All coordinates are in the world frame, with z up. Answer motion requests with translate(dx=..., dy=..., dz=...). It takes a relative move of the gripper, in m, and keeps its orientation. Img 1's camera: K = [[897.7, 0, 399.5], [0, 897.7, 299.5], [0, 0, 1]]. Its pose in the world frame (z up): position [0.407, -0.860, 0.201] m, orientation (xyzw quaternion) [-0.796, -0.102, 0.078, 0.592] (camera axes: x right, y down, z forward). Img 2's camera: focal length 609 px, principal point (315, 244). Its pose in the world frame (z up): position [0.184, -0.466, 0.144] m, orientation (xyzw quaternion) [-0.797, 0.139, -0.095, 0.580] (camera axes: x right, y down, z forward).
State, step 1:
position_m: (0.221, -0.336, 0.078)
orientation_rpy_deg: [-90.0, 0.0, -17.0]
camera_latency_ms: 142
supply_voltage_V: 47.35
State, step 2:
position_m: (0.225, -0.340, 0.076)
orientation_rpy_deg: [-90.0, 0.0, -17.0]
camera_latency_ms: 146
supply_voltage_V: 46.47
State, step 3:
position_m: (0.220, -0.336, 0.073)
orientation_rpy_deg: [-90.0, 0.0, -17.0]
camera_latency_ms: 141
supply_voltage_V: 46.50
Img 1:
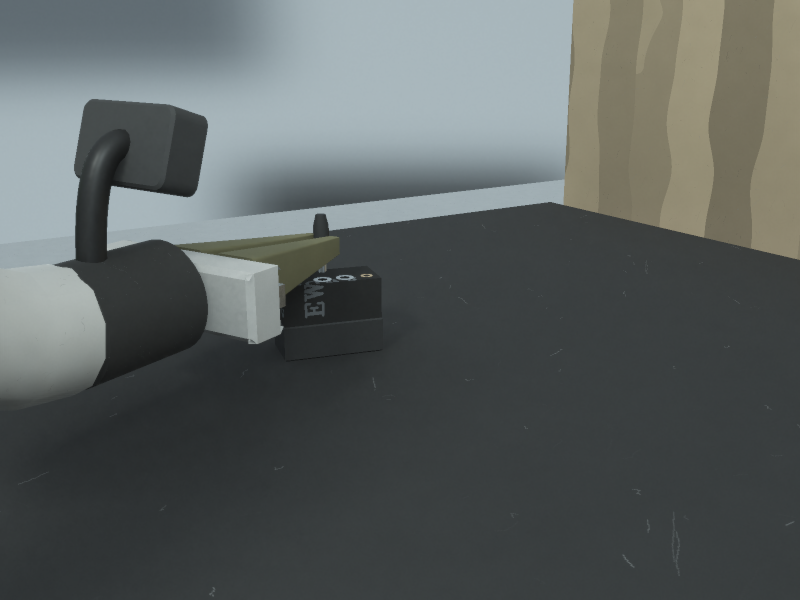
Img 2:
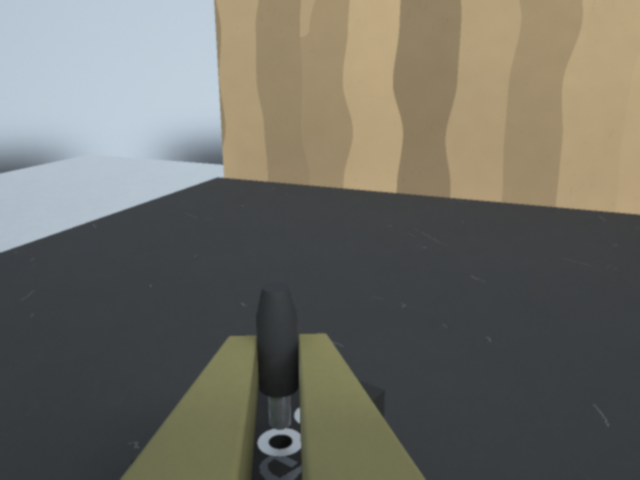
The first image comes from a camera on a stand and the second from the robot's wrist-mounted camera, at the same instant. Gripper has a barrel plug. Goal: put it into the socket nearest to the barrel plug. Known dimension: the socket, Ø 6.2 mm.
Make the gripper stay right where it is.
translate(dx=0.000, dy=0.000, dz=0.000)

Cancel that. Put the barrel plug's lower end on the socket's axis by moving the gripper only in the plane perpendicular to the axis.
translate(dx=0.000, dy=0.000, dz=0.000)
